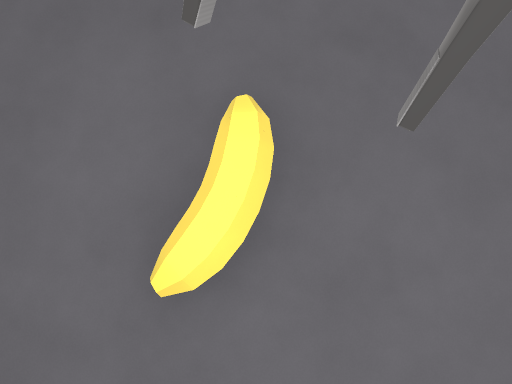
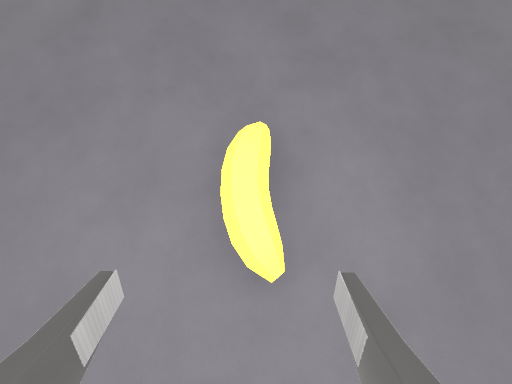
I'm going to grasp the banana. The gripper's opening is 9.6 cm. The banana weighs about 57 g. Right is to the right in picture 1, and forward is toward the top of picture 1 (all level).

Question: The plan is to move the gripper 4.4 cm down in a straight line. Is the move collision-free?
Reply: Yes.
